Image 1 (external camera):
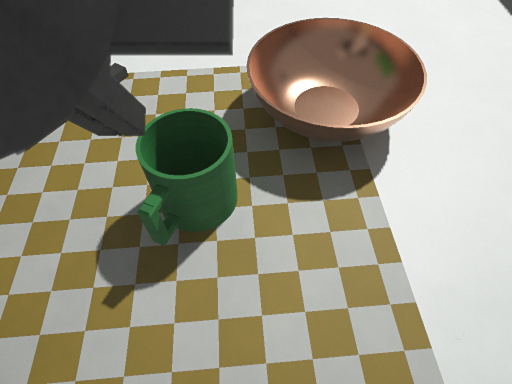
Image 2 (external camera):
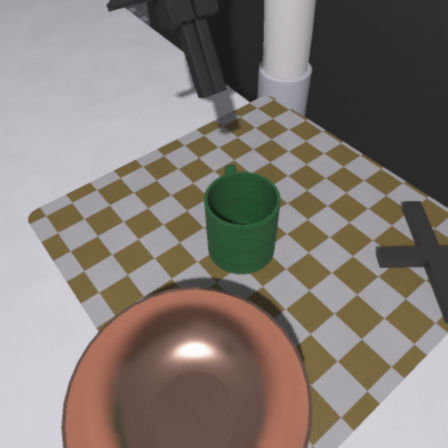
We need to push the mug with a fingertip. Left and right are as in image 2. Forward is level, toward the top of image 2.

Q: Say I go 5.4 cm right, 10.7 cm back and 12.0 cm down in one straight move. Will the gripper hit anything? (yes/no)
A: yes
